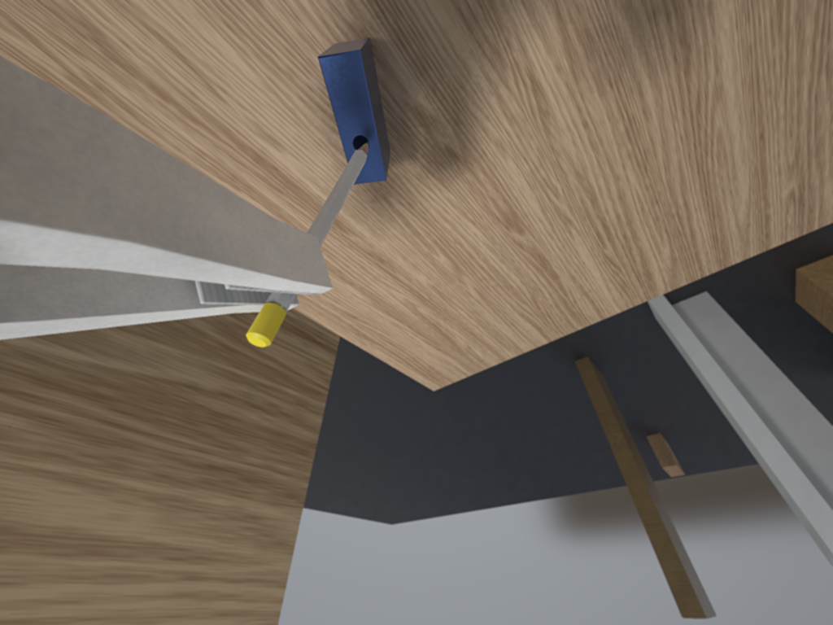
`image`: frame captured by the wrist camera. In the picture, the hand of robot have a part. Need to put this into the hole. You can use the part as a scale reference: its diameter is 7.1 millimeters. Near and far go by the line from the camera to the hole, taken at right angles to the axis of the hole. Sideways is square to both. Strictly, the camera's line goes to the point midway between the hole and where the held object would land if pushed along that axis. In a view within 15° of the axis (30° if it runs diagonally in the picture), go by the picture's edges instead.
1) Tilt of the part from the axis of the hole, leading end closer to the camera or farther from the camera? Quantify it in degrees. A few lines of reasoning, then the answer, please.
Leading end at (368, 142)
50 mm back along its center line: (340, 192)
If it were straight, that would be at (356, 183)
The difference has a component of 15.7 px farther from the camera
At about 2.1 px/mm, that's 15.7 / 2.1 = 7.5 mm
Its tail end leans asin(7.5 / 50) = 9° that way, so its leading end points closer to the camera
Answer: Closer, 9°
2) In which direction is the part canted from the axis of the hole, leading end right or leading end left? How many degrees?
Right, 6°
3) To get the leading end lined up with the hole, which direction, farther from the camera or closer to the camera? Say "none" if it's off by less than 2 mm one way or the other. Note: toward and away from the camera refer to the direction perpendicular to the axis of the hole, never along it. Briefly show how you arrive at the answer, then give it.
Leading end at (368, 142), hole at (361, 144)
Gap along the axis ≈ 2.5 mm
Pushed straight in, it lands at (368, 140)
Its miss has a component of 6.7 px closer to the camera
Scale that way ≈ 1.86 px/mm
Offset = 6.7 / 1.86 = 3.6 mm
Answer: Farther
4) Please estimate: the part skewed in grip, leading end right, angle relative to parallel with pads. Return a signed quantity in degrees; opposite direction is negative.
10
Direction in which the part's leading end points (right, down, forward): [0.16, -0.78, 0.60]
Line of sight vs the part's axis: 29°
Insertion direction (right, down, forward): [0.00, -0.73, 0.68]
